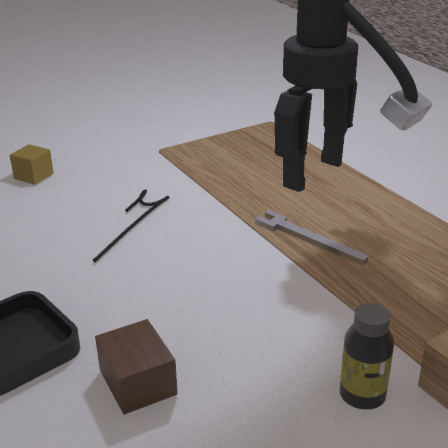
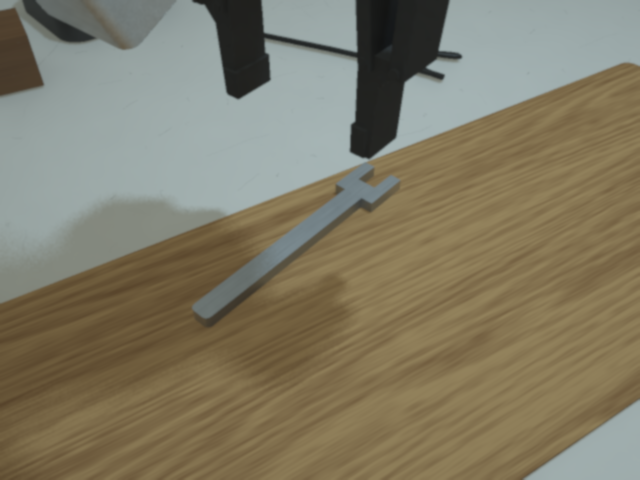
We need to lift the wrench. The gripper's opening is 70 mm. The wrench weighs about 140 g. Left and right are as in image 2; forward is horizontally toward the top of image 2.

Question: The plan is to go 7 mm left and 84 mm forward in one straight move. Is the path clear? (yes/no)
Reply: yes
